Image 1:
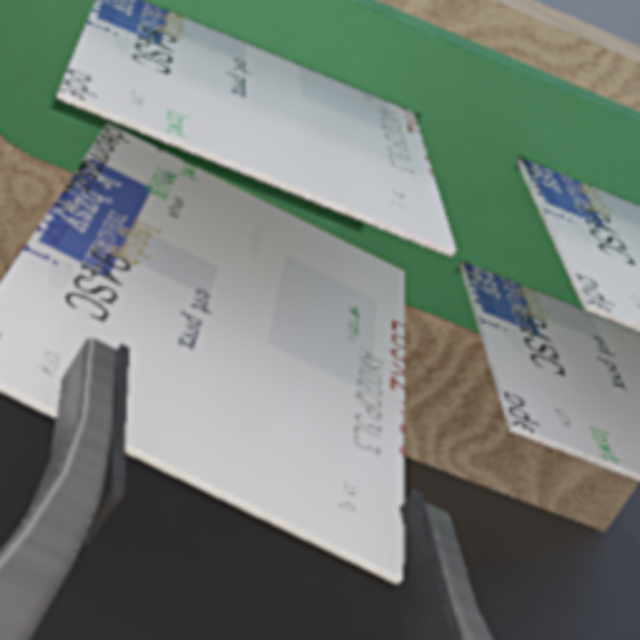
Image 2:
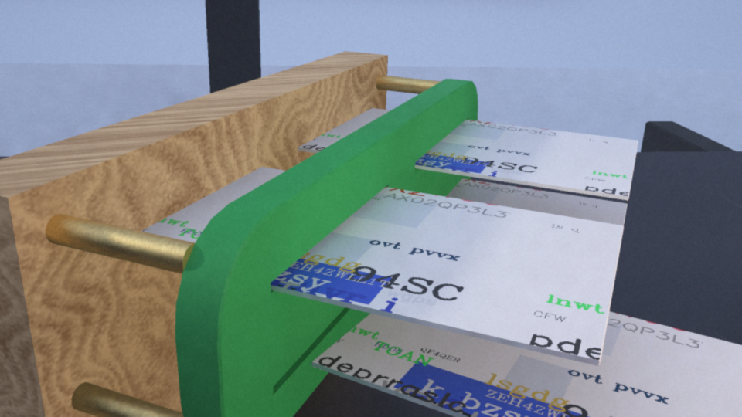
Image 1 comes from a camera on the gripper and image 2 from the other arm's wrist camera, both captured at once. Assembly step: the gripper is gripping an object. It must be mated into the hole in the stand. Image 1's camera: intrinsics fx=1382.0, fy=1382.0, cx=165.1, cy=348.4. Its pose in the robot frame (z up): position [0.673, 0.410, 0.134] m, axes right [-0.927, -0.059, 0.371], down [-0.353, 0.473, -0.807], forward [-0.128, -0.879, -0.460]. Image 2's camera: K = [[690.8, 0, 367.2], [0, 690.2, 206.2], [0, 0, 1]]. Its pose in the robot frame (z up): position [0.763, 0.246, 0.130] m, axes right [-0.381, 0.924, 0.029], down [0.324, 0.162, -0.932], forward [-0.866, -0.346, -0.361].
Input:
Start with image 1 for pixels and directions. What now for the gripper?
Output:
Tilt the object's tail end 6° right, pivoting on its leading end. Turn it 3° counterclockwise, as seen from its tail end. Shift the object 8 mm left and 3 mm towards the camera. Then push it straight in.
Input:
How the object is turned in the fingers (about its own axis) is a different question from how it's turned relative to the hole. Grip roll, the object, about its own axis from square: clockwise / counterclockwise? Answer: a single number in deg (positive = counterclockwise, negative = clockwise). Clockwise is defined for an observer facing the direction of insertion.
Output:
+6
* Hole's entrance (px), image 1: (210, 167)
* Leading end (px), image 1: (256, 200)
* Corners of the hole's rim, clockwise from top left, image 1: (58, 100), (362, 222), (357, 232), (54, 111)
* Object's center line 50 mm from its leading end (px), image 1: (218, 331)
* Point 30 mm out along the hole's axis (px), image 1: (204, 241)
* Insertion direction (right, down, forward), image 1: [0.06, -0.47, 0.88]
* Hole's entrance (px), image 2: (340, 319)
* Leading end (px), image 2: (378, 307)
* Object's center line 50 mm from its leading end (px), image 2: (616, 378)
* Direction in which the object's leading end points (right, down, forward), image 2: [-0.88, -0.20, 0.43]
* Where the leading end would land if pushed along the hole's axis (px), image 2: (356, 302)
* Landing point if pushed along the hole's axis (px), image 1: (256, 188)
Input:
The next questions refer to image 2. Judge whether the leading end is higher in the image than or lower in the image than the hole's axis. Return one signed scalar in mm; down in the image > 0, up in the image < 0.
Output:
-4
